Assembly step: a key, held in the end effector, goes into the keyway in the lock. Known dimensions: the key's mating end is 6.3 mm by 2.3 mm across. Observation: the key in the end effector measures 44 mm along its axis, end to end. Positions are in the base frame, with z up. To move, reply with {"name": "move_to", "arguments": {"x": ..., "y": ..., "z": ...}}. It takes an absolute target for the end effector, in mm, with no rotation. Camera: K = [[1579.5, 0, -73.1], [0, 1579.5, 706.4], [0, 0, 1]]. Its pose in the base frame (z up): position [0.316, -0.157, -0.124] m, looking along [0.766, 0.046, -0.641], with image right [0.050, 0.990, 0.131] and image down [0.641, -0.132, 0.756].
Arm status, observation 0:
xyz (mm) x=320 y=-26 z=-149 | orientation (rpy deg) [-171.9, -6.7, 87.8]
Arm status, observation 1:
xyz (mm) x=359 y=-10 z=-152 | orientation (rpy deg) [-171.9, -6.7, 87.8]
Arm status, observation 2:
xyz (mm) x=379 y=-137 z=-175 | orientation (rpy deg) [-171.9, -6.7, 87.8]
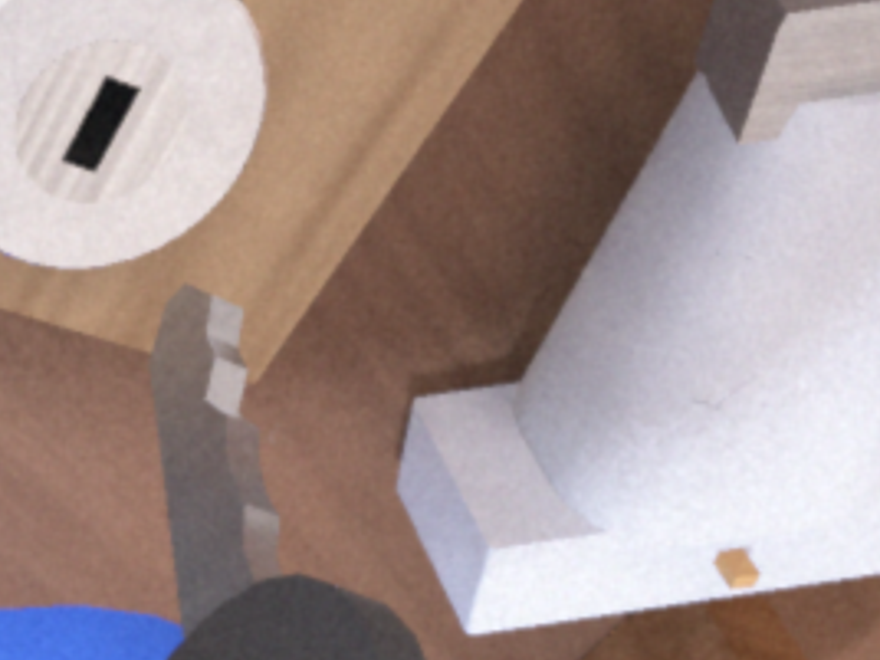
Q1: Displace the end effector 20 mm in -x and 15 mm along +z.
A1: {"name": "move_to", "arguments": {"x": 359, "y": -137, "z": -160}}
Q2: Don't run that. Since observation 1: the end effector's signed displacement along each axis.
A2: x=20 y=-127 z=-23
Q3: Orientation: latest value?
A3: [-171.9, -6.7, 87.8]
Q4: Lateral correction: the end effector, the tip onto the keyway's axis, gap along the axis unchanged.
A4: {"name": "move_to", "arguments": {"x": 380, "y": -138, "z": -175}}
